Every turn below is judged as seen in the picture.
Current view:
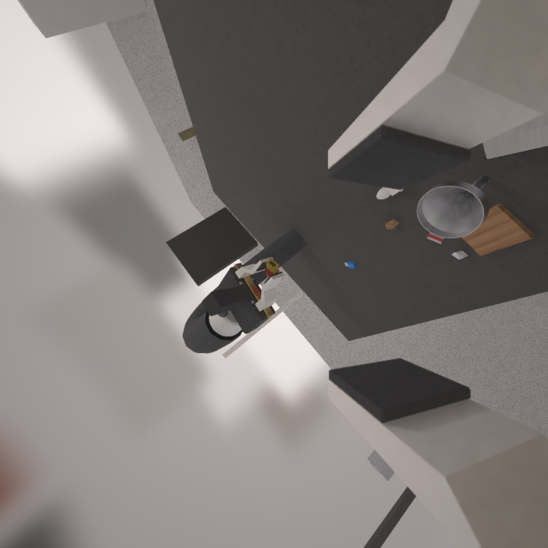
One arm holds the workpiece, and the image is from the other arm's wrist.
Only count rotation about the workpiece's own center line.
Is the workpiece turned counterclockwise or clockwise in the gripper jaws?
Counterclockwise
